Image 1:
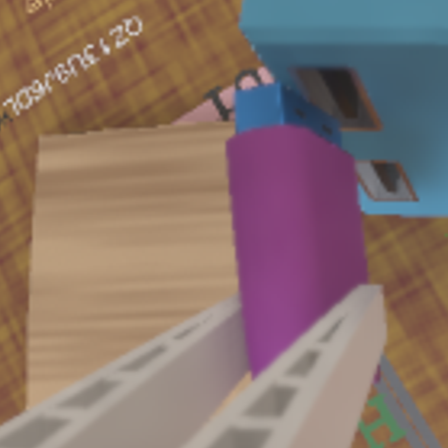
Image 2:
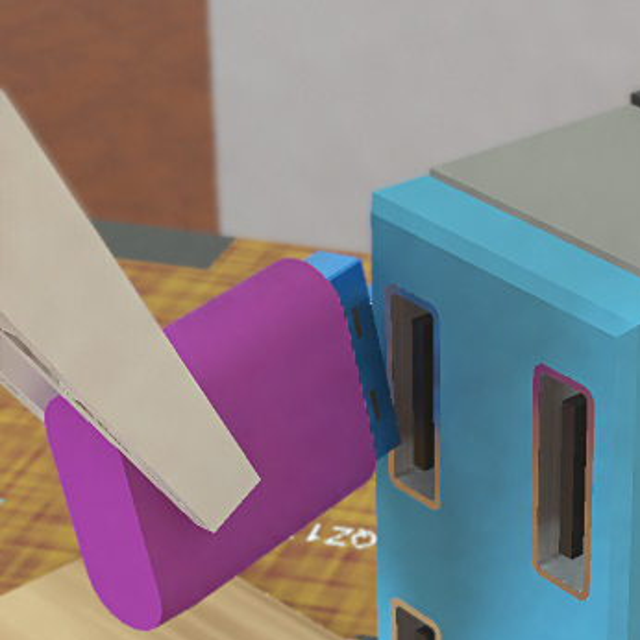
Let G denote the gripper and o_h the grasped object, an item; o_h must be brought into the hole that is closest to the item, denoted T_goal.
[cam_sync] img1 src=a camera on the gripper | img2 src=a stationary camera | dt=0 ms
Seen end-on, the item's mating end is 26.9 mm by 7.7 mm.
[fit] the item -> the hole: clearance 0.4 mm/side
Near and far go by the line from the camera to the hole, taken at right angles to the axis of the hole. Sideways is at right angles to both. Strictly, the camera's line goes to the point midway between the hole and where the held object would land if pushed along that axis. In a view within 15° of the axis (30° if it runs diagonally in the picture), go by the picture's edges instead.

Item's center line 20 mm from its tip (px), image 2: (250, 420)

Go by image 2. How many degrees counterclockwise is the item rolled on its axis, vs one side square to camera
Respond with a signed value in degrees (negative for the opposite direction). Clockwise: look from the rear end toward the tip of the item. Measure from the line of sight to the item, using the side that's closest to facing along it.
-32

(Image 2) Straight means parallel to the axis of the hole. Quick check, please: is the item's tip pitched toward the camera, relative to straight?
No
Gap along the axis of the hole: 3.3 mm

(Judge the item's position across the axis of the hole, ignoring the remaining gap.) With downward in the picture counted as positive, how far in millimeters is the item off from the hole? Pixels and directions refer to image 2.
-8.5 mm
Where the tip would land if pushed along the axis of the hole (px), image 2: (381, 340)
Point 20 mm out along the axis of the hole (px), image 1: (326, 220)

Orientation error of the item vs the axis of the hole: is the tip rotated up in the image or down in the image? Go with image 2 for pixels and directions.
Up

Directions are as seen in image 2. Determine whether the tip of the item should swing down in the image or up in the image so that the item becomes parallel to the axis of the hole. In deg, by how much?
Down, 10°
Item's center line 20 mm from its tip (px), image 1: (301, 232)
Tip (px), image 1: (289, 106)
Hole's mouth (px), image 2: (413, 398)

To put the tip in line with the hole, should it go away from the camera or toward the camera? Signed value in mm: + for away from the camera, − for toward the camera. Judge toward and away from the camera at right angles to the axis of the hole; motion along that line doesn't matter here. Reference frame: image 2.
-1.9

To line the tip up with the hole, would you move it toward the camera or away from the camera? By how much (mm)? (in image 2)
Toward, 1.9 mm

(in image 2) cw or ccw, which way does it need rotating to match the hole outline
cw

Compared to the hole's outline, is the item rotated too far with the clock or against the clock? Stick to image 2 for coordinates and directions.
against
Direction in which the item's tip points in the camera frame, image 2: [0.56, -0.42, 0.72]
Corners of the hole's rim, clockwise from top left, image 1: (293, 68), (347, 68), (377, 128), (330, 127)
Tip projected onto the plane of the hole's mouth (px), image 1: (292, 86)
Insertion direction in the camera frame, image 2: [0.69, -0.28, 0.66]
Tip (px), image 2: (361, 347)
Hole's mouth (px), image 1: (338, 100)

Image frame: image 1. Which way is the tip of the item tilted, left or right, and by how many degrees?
Left, 11 degrees

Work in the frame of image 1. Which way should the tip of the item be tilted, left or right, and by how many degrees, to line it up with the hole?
Right, 11 degrees
